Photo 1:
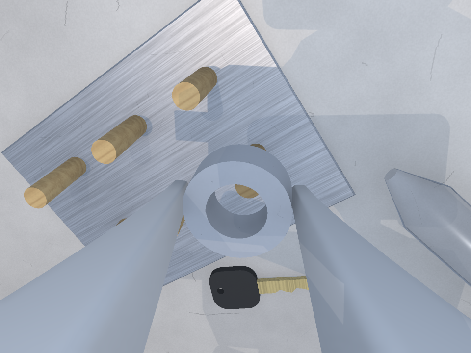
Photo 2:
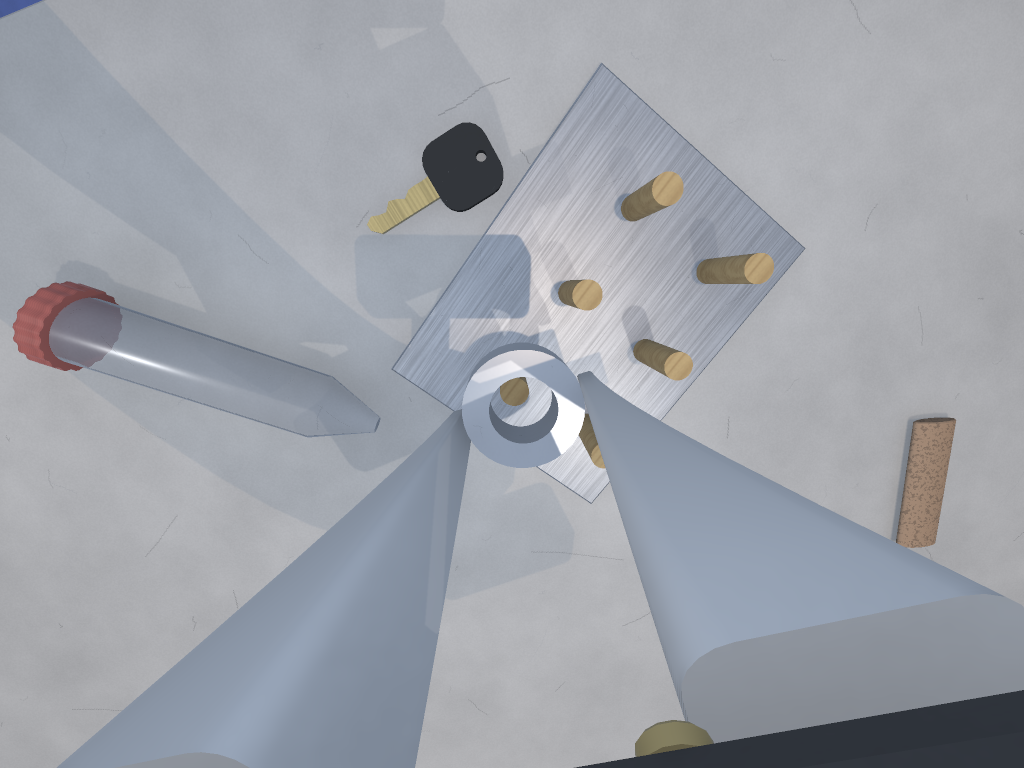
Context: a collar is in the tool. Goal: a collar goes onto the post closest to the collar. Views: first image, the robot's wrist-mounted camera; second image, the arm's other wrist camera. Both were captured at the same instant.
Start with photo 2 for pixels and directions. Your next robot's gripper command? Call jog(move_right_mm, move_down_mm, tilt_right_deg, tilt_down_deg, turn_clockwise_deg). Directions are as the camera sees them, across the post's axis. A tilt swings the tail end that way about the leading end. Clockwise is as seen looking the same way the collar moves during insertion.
jog(-2.0, -0.3, 0, 0, 0)
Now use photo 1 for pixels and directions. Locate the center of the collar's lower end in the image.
[241, 190]
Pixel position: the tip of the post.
[248, 186]
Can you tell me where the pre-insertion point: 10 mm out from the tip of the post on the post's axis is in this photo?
[245, 198]
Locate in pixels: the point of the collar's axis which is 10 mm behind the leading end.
[238, 203]
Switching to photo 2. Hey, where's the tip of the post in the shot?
[514, 391]
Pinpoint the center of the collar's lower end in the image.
[521, 396]
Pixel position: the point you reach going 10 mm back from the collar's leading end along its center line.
[522, 405]
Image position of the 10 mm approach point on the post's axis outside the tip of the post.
[515, 399]
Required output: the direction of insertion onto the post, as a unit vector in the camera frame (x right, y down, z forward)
[-0.04, -0.23, 0.97]
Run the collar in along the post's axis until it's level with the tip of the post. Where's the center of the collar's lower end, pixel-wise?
[520, 392]
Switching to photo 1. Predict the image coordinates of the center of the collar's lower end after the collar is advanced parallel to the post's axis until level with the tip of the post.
[243, 184]
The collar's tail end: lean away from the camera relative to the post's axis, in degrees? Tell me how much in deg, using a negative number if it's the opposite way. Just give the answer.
0
